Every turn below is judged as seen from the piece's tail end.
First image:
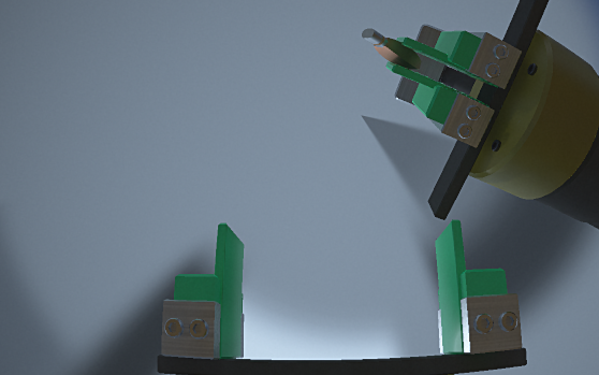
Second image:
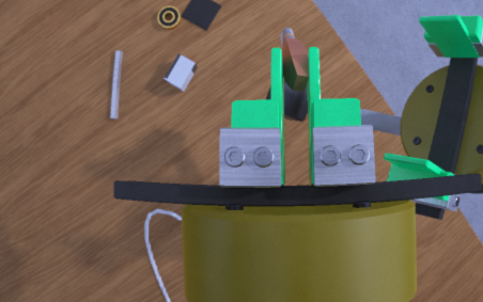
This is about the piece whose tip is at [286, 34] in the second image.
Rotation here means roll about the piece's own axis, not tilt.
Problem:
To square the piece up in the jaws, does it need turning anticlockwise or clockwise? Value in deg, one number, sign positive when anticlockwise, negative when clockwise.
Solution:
16
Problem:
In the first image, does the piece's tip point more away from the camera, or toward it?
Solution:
toward
